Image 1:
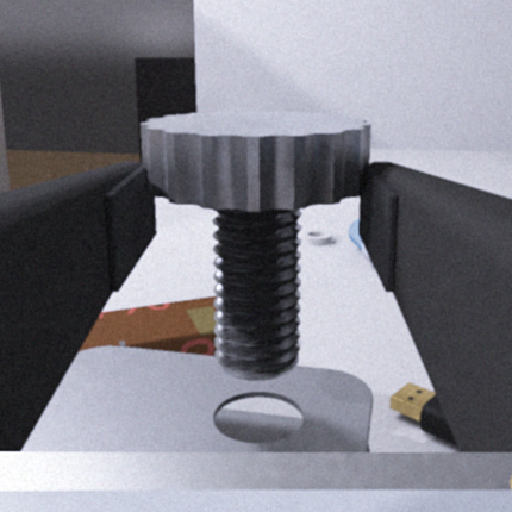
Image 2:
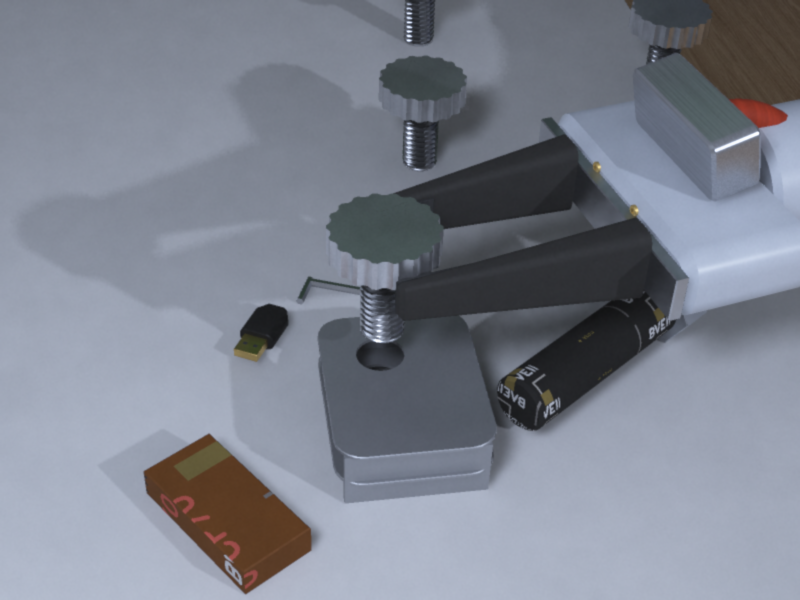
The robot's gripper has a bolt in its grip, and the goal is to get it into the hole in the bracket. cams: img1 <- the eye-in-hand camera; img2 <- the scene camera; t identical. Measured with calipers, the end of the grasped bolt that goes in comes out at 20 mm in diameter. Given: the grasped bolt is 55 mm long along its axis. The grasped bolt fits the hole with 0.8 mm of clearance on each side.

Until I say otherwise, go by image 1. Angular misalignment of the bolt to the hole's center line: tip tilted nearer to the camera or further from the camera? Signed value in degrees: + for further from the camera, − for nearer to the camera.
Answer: 0
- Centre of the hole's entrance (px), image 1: (258, 415)
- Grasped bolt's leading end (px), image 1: (257, 360)
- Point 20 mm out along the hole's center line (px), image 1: (257, 338)
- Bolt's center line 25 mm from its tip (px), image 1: (257, 258)
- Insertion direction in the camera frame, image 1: [0.00, 0.97, 0.23]
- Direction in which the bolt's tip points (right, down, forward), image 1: [0.00, 0.97, 0.23]
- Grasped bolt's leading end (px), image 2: (382, 329)
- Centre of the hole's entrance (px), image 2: (380, 354)
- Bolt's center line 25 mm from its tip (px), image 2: (383, 284)
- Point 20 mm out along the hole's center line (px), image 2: (381, 320)
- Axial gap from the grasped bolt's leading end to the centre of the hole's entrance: 1.47 cm
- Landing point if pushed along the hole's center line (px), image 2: (381, 353)
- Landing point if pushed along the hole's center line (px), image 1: (258, 417)
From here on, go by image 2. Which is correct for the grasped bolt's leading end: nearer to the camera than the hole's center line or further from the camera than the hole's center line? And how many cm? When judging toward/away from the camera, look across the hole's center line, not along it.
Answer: Further, 0.02 cm
